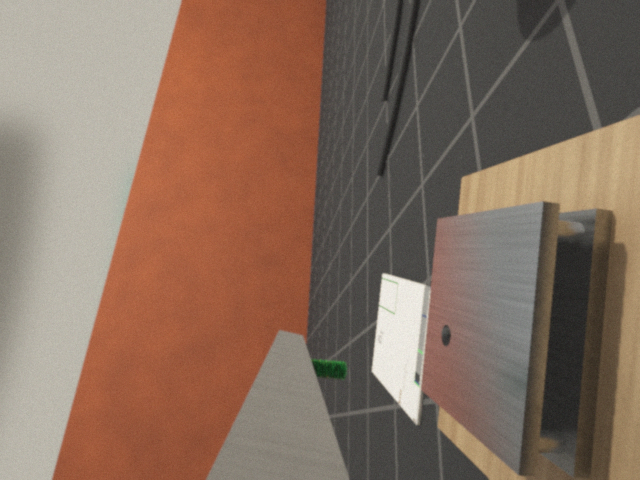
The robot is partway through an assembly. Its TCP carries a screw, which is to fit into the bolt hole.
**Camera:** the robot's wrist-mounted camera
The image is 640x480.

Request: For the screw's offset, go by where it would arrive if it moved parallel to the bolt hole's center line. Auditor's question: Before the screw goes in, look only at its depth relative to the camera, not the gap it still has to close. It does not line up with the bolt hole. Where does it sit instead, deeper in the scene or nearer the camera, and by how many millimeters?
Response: Deeper in the scene, 12 mm

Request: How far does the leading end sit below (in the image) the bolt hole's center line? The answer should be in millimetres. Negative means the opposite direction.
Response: 14

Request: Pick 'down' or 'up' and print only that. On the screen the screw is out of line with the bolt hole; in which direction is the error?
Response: down

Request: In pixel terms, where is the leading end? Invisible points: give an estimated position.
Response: [344, 370]

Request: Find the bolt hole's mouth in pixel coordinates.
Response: [445, 335]

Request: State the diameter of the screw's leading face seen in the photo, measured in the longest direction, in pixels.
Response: 18 px

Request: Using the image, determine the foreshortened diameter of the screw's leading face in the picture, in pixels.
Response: 4 px

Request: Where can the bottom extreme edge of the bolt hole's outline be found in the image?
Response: [445, 346]

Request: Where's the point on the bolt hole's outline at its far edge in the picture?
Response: [441, 335]

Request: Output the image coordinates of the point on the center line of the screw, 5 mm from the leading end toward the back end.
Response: [330, 369]

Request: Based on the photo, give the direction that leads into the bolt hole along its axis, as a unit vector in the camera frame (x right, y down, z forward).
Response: [0.98, 0.11, 0.14]

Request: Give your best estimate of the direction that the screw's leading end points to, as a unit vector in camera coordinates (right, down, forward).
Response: [0.98, 0.12, 0.14]

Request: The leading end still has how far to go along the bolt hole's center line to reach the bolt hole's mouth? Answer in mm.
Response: 30 mm

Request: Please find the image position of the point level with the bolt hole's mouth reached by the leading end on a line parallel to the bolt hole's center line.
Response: [430, 376]
